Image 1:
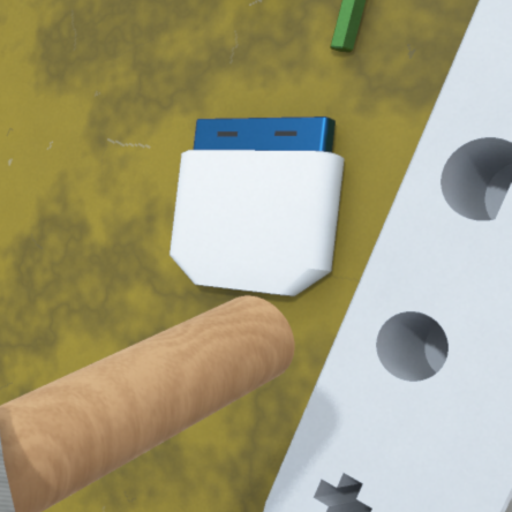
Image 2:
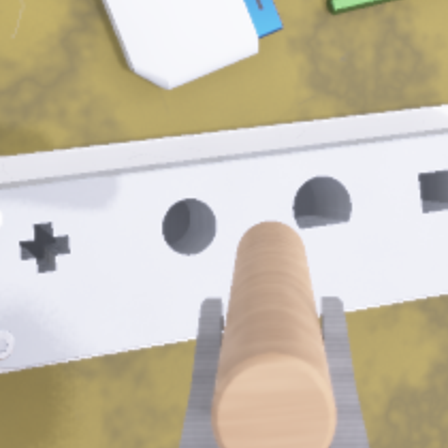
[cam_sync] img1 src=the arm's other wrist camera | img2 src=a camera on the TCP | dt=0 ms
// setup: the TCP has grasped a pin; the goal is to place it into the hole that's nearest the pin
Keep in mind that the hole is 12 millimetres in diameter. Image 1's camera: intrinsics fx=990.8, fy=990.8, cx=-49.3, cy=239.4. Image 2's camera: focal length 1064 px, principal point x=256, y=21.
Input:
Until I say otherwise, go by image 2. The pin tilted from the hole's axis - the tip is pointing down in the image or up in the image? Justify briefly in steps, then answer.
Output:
Tip at x=271, y=255
50 mm back along its center line: x=272, y=337
If it were straight, that would be at x=405, y=299
The difference has a component of 34.6 px down in the image
At about 8.75 px/mm, that's 34.6 / 8.75 = 4.0 mm
Its rear end leans asin(4.0 / 50) = 5° that way, so its tip points up in the image
So: Up

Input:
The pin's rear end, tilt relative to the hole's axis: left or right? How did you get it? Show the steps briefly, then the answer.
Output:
Tip at x=271, y=255
50 mm back along its center line: x=272, y=337
If it were straight, that would be at x=405, y=299
The difference has a component of 124.6 px left
At about 7.95 px/mm, that's 124.6 / 7.95 = 15.7 mm
Its rear end leans asin(15.7 / 50) = 18° that way, so its tip points right
So: Left

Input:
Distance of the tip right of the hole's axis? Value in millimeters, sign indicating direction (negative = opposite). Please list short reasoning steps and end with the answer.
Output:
Tip at x=271, y=255, hole at x=189, y=226
Gap along the axis ≈ 54.3 mm
Pushed straight in, it lands at x=189, y=228
Its miss has a component of 0.2 px left
Scale that way ≈ 4.6 px/mm
Offset = 0.2 / 4.6 = 0.0 mm
So: 0.0
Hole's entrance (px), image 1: x=411, y=346
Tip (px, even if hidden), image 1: x=257, y=336
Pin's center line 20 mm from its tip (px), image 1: x=165, y=383
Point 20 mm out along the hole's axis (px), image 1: x=363, y=342
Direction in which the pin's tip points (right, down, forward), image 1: [0.74, -0.22, 0.64]
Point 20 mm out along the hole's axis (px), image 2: x=214, y=235
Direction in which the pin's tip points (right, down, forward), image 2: [0.01, 0.03, 1.00]
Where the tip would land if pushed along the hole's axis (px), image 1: x=412, y=347
